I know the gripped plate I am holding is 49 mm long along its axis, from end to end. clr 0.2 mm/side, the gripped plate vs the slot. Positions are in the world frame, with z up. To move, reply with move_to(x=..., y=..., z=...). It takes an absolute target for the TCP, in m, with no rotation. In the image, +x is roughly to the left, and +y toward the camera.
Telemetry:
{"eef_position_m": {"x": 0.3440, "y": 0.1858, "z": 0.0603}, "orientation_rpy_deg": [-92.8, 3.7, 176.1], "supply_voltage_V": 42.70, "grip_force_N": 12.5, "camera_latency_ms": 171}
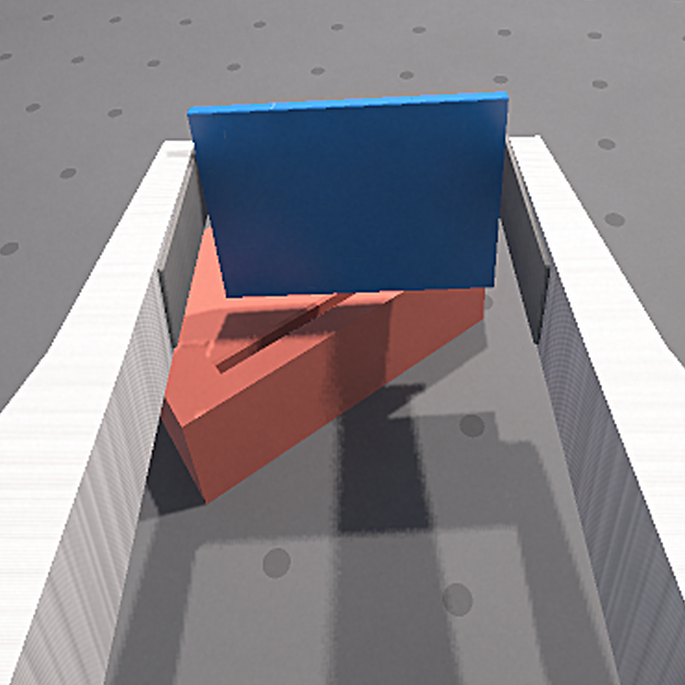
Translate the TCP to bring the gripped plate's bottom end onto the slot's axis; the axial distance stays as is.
move_to(x=0.3495, y=0.1840, z=0.0603)
